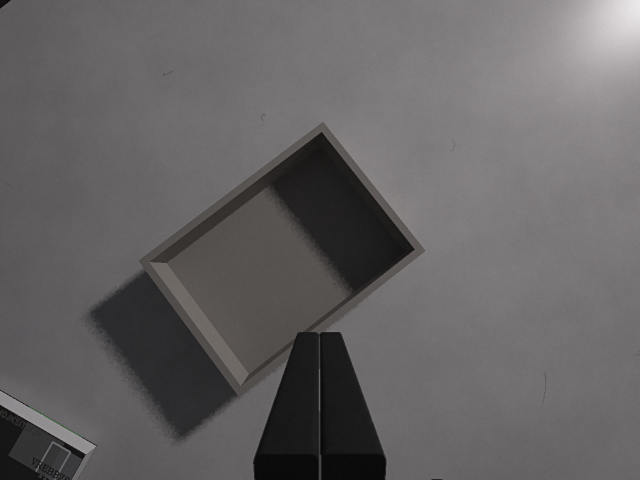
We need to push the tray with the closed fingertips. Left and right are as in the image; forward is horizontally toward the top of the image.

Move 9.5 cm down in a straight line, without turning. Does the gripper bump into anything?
Yes.
